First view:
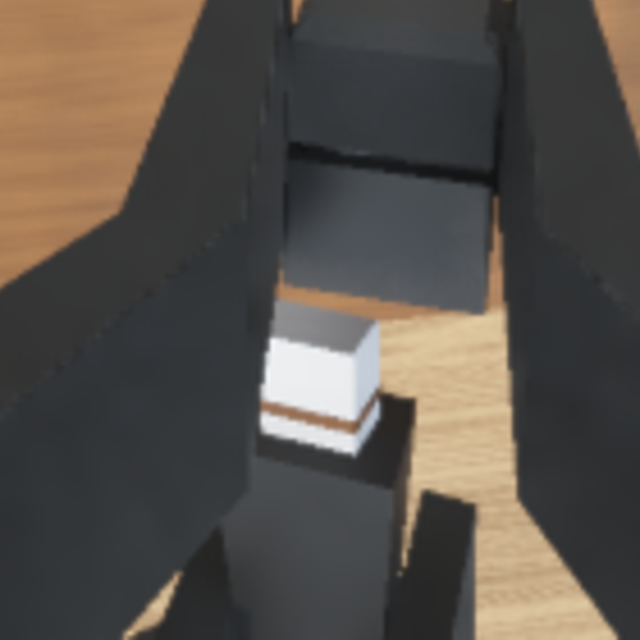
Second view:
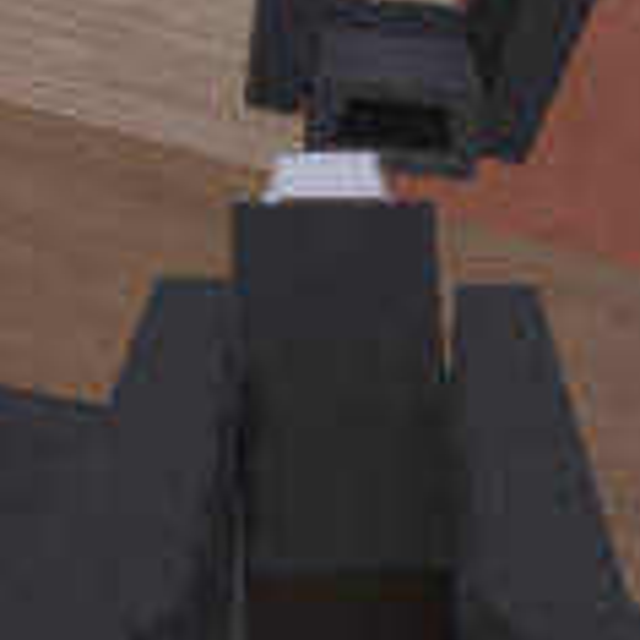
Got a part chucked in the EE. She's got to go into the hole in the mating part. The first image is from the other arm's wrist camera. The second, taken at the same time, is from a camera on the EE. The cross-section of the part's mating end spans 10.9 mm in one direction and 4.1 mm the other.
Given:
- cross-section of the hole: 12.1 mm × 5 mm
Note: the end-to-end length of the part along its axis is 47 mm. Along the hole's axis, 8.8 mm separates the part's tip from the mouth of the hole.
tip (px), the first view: (313, 326)
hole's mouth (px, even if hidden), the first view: (390, 256)
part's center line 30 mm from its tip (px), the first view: (318, 578)
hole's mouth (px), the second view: (394, 129)
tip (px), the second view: (327, 173)
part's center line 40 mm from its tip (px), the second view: (348, 520)
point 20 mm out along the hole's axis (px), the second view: (407, 239)
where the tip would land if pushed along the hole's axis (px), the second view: (326, 129)
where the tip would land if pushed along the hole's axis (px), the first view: (316, 239)

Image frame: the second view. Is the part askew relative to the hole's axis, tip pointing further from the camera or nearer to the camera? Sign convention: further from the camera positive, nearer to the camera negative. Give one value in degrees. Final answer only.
-4

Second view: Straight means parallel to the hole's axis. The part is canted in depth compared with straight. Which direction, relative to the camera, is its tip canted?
Toward the camera

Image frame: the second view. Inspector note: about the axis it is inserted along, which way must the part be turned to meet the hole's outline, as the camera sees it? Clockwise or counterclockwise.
clockwise

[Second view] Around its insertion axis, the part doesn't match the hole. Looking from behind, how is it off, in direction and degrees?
Counter-clockwise by 6°

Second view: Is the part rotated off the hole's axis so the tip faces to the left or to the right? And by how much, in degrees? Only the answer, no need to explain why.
left, 1°
